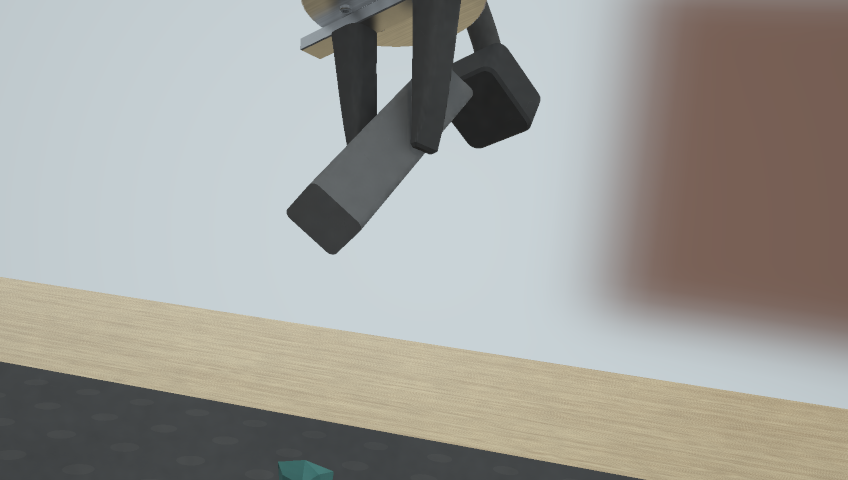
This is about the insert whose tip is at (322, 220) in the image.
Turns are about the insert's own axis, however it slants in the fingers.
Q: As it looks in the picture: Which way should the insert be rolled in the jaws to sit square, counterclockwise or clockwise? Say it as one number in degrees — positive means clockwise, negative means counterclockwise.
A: 21
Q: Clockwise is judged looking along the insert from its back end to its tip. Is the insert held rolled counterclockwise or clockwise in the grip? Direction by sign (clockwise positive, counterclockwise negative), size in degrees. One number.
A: 21
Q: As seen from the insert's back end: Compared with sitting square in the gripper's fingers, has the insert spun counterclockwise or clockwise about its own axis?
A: Clockwise
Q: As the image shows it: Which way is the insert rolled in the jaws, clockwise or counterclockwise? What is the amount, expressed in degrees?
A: Counterclockwise, 21°
